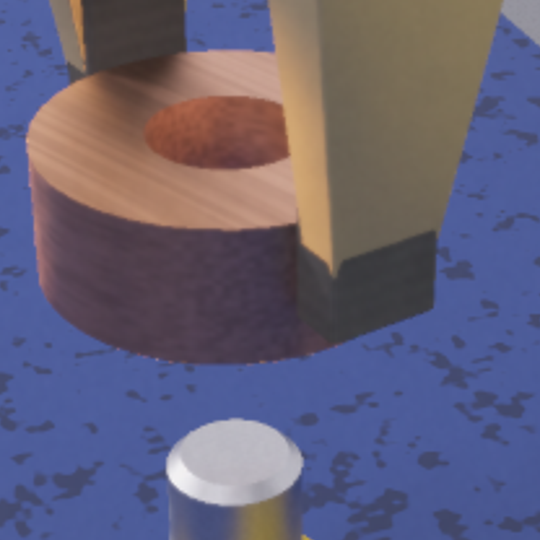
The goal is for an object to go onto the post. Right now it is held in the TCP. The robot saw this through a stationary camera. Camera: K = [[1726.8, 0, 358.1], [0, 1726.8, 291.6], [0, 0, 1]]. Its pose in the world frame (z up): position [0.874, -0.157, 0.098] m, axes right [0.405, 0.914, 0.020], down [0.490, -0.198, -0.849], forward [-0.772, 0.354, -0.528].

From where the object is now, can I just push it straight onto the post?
Yes. It's lined up and straight, so push it straight on.

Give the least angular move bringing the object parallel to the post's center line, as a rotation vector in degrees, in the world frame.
[0, 0, 0]

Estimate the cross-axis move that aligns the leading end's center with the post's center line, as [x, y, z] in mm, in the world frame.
[-0.3, 0.2, 0.0]

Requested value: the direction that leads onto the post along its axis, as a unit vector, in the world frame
[0.00, 0.00, -1.00]
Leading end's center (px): [229, 260]
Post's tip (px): [234, 451]
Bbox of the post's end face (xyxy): [179, 419, 288, 485]
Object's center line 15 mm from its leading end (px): [227, 165]
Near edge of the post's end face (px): [235, 485]
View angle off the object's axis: 59 deg
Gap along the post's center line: 33.8 mm
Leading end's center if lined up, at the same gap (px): [230, 259]
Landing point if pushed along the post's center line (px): [233, 453]
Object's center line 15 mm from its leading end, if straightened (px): [227, 165]
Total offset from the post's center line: 0.3 mm
